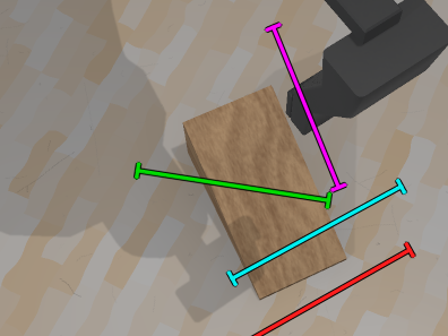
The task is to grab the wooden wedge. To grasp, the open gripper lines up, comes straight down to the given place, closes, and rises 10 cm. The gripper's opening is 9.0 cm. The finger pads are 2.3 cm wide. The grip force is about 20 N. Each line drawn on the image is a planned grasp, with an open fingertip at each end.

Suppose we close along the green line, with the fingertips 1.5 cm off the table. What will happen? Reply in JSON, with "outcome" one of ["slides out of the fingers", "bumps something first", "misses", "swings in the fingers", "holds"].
{"outcome": "slides out of the fingers"}
